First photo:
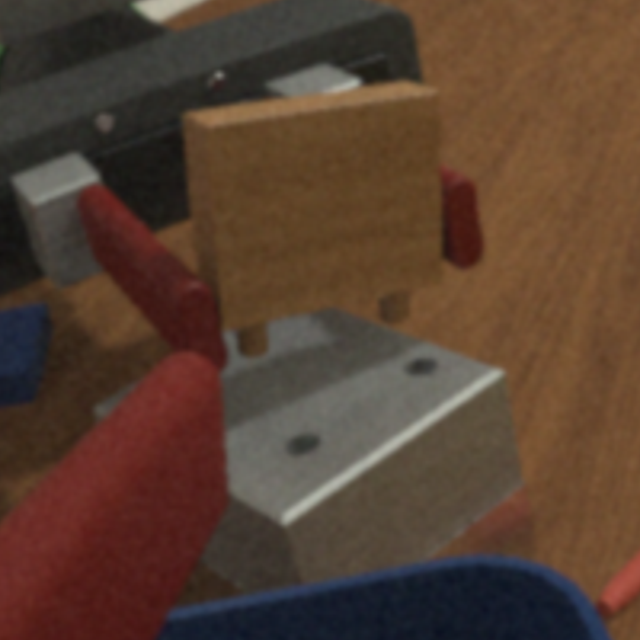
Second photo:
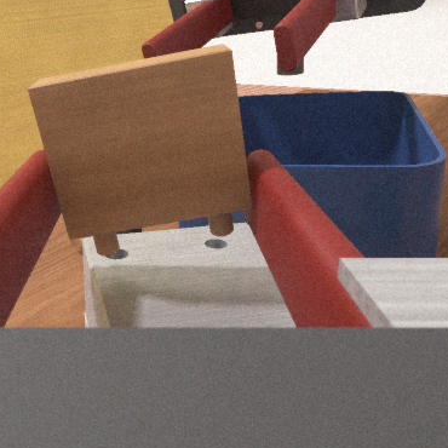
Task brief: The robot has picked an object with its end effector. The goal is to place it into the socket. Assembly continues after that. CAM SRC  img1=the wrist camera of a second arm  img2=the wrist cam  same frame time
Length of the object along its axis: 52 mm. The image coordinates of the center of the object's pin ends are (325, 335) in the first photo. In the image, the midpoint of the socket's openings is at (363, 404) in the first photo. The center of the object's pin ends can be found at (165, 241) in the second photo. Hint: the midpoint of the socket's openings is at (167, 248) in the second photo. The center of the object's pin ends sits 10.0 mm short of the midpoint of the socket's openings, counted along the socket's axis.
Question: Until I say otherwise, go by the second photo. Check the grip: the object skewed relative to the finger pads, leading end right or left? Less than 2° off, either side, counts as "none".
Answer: right
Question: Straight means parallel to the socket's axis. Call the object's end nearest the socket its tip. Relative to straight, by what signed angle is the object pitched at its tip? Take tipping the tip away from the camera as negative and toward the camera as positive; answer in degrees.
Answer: -2°
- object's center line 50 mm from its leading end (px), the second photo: (131, 73)
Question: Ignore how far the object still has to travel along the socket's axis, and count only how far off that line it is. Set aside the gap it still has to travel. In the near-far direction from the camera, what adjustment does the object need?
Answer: Move it farther from the camera.
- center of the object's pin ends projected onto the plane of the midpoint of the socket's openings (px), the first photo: (334, 373)
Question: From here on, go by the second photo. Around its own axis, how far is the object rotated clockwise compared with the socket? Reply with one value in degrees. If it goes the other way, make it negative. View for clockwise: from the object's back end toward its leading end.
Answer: 14
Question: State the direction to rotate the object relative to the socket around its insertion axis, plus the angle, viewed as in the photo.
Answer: counterclockwise, 14°
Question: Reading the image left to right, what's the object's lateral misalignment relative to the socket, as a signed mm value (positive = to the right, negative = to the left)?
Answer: -1 mm
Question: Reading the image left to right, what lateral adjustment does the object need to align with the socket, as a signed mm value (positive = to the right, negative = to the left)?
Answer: +1 mm
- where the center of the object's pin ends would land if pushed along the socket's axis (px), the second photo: (164, 271)
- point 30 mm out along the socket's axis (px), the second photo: (168, 161)
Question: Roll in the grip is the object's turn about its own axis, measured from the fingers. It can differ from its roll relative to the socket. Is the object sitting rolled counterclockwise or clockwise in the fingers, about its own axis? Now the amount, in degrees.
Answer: 0°
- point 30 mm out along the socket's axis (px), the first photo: (334, 280)
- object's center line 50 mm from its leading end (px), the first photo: (313, 111)
